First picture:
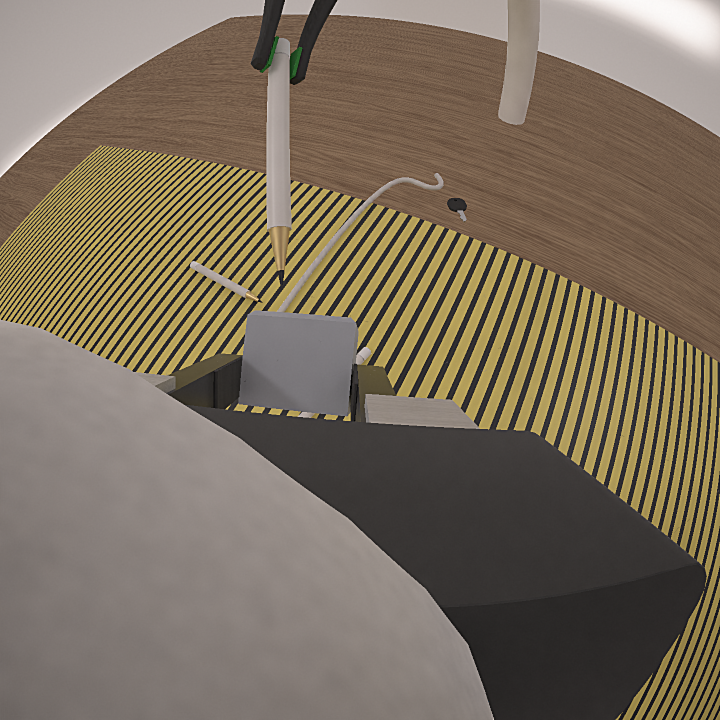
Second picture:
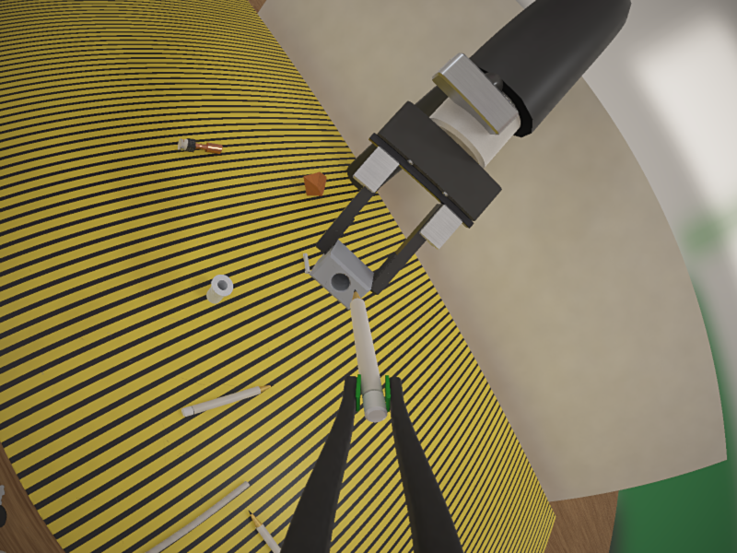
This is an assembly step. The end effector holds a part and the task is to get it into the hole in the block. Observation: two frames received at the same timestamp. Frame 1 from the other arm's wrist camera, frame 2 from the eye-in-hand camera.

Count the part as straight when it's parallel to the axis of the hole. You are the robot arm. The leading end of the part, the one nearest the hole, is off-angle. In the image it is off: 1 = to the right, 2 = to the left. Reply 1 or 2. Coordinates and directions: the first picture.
1
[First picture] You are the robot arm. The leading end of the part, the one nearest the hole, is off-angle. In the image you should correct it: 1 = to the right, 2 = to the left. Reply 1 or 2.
2
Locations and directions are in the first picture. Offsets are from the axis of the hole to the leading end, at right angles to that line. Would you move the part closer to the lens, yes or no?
No
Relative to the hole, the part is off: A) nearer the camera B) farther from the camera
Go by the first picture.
A
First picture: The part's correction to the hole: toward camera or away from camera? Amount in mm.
Away from camera, 5.5 mm.
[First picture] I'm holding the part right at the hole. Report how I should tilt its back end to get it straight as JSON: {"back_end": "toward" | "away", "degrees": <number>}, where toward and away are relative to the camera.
{"back_end": "away", "degrees": 4}
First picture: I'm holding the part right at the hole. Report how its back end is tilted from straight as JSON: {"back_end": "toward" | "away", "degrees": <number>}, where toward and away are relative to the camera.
{"back_end": "toward", "degrees": 4}
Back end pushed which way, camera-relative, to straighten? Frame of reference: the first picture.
Away from the camera.
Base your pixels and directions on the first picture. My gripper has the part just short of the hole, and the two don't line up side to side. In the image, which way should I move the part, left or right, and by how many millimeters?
Right, 10.3 mm
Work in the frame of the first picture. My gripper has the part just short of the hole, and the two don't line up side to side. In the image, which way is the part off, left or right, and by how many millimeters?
Left, 10.3 mm
